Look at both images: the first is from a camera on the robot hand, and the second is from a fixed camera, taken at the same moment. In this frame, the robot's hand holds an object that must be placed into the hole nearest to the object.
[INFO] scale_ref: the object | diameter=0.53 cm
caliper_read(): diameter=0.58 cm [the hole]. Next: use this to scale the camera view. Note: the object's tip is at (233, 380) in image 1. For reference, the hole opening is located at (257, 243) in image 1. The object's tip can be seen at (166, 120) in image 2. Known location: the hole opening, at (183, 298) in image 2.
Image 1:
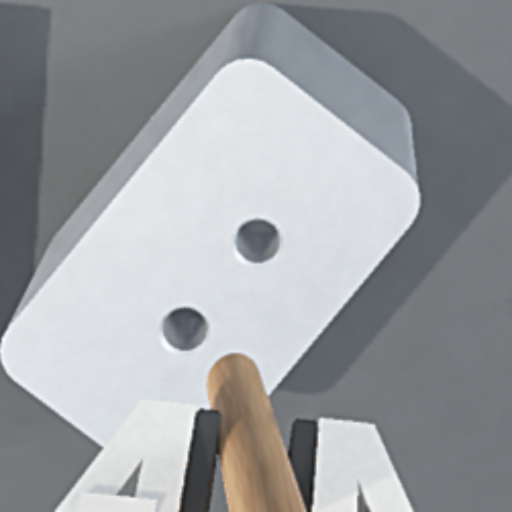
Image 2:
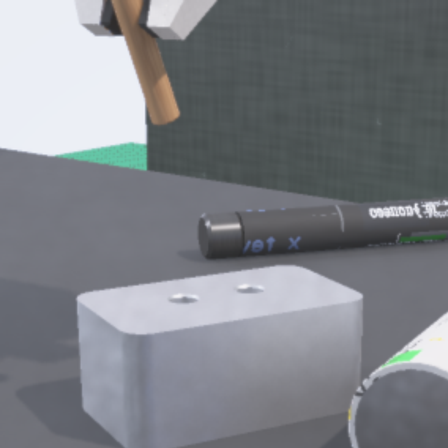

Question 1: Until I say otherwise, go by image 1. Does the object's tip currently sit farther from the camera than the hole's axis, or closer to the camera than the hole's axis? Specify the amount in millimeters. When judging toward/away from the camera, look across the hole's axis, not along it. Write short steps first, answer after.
Image 1: tip at (233, 380), hole at (257, 243)
Image 2: tip at (166, 120), hole at (183, 298)
Let g be the gap along the axis, d the offset away from image 1's camera, and s the offset to the right in image 1
s ≈ -0.2 mm
In image 1 it looks 12.6 mm out along the axis: 0.46 g + 0.89 d = 12.6
In image 2 it looks 33.5 mm out along the axis: 0.96 g + 0.23 d + 0.16 s = 33.5
Solving: g = 36.0 mm, d = -4.4 mm
Answer: 4.4 mm closer
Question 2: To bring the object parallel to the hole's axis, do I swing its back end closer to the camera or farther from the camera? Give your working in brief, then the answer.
If it were straight, the object would be seen about 33° from end-on
It's seen about 17° from end-on
Its back end leans 33 - 17 = 16° closer to the camera, so its tip points farther from the camera
Answer: farther
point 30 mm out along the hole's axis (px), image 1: (234, 386)
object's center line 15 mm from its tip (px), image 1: (247, 435)
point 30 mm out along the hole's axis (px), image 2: (179, 148)
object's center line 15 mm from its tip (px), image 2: (141, 42)
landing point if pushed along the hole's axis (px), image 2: (171, 304)
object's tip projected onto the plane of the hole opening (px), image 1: (260, 209)
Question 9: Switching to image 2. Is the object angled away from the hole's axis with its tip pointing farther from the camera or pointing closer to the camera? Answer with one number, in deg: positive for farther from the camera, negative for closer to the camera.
10
